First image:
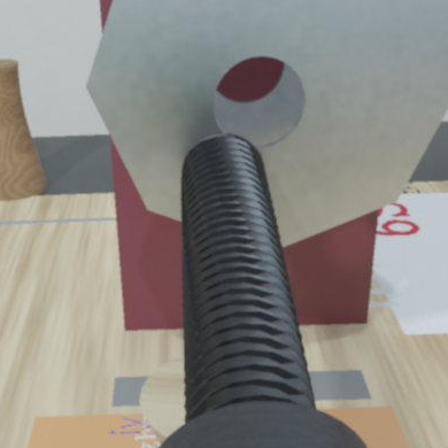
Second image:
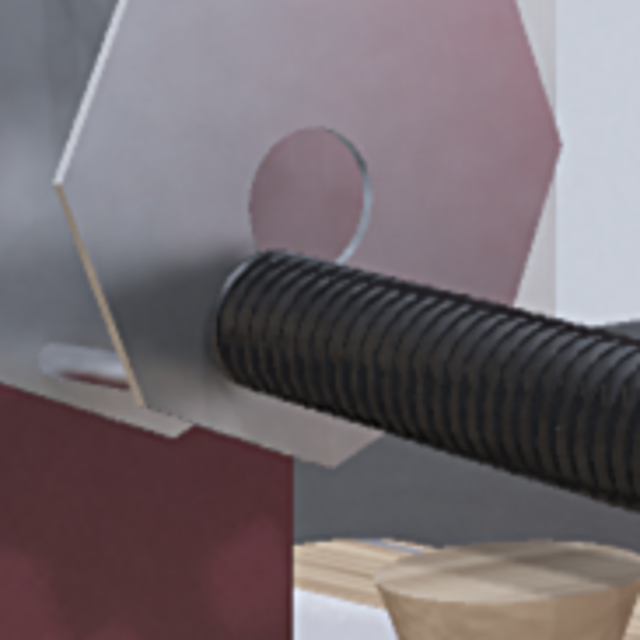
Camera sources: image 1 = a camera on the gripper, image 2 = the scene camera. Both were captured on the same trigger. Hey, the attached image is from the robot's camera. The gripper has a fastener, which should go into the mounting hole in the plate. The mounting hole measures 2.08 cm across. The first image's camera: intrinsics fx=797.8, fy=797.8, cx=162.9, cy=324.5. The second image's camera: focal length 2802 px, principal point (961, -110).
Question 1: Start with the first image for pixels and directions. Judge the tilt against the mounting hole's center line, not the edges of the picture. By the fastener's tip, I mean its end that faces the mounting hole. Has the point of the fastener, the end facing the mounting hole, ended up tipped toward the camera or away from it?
Toward the camera
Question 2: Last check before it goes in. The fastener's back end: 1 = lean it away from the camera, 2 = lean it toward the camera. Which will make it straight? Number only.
2
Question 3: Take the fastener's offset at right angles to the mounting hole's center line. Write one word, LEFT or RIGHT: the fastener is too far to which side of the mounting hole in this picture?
LEFT
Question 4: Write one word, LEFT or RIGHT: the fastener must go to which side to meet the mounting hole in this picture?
RIGHT
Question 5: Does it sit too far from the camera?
Yes.
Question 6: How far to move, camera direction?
12.8 mm toward the camera.
